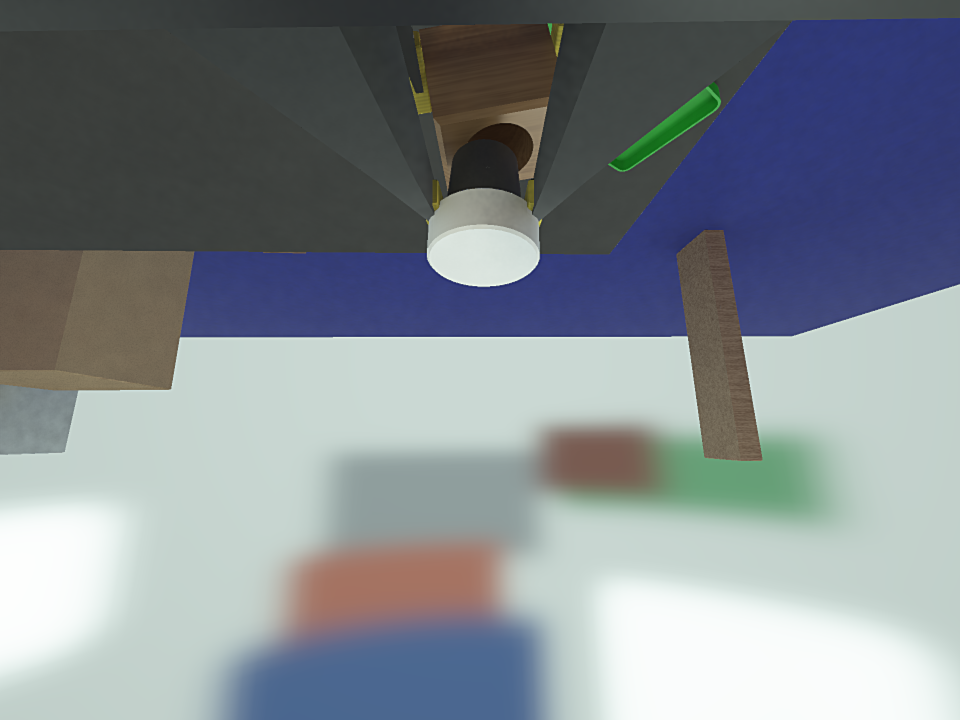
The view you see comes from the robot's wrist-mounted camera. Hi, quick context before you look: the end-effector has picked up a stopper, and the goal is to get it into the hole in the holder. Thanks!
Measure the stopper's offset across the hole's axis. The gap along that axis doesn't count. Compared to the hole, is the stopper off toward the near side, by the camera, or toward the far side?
Toward the near side, 3.6 mm.

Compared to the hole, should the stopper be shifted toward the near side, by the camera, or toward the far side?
Toward the far side, 3.6 mm.

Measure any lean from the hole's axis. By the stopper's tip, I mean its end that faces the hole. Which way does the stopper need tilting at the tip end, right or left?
Left

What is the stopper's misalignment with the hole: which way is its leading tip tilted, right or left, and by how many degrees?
Right, 10 degrees

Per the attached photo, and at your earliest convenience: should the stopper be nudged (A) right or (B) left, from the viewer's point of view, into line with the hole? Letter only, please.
A

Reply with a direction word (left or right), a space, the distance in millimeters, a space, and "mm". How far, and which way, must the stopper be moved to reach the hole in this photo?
right 6.7 mm

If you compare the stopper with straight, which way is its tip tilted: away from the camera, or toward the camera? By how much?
Away from the camera, 3 degrees

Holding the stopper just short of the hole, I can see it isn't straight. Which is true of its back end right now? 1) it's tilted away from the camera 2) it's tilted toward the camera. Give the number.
2
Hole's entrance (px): [497, 155]
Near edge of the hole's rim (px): [492, 124]
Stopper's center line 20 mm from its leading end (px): [484, 205]
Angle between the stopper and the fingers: 75°
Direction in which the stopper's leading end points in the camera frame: [0.02, -0.96, 0.27]
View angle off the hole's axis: 48°
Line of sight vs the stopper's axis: 46°
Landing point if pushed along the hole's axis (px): [481, 152]
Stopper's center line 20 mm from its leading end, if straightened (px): [492, 206]
